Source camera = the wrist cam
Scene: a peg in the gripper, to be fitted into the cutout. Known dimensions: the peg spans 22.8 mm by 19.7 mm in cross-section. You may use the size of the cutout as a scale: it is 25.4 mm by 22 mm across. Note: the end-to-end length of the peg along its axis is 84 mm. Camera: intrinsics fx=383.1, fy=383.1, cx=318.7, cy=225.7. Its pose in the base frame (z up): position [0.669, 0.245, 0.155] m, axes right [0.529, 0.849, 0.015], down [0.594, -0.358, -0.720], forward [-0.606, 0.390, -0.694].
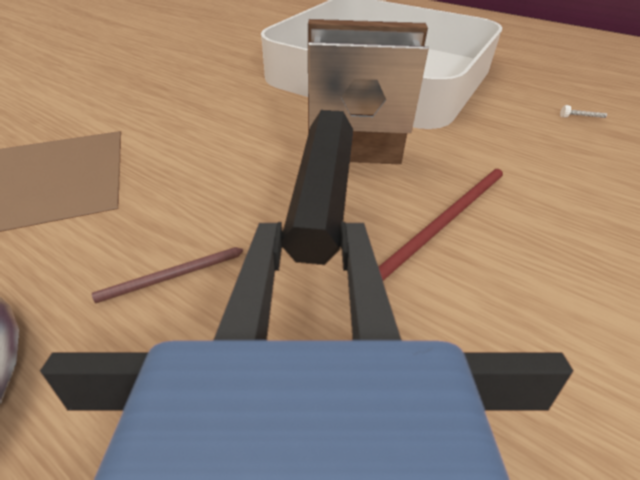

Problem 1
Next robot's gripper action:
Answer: Swing the peg's tail end 4° right, pivoting on its leading end. Move the peg 17.1 mm right and 4.1 mm to the near side. Then push it straight in.

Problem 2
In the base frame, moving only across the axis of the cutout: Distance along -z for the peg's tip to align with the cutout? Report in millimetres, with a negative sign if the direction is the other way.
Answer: -5.1

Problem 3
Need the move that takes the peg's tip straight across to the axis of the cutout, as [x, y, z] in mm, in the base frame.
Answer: [9.7, 13.7, 5.1]

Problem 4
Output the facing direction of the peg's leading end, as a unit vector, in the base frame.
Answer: [-0.78, 0.63, 0.02]

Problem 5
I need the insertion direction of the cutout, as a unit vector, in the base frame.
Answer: [-0.82, 0.58, 0.00]

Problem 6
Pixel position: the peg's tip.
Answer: (331, 127)

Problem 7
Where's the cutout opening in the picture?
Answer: (363, 98)

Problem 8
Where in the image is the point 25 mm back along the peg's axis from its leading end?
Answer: (326, 155)

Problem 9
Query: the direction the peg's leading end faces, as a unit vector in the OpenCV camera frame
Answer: [0.12, -0.70, 0.70]

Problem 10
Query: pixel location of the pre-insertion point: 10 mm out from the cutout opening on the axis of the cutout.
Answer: (364, 107)

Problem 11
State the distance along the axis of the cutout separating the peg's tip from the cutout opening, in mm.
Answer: 24.3

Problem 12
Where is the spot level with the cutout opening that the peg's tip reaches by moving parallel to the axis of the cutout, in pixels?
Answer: (333, 106)

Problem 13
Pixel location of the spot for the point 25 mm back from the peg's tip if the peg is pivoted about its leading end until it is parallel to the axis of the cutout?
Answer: (329, 154)

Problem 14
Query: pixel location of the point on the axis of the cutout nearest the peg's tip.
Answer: (364, 120)

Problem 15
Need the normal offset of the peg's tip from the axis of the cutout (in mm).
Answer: 17.6
